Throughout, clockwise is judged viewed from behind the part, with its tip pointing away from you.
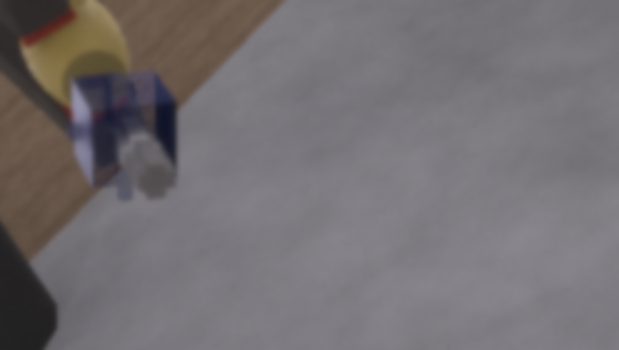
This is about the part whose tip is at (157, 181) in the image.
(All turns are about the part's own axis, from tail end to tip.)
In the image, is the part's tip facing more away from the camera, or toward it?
toward
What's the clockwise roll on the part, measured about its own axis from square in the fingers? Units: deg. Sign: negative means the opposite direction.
-27
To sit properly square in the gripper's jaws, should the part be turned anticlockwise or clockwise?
clockwise
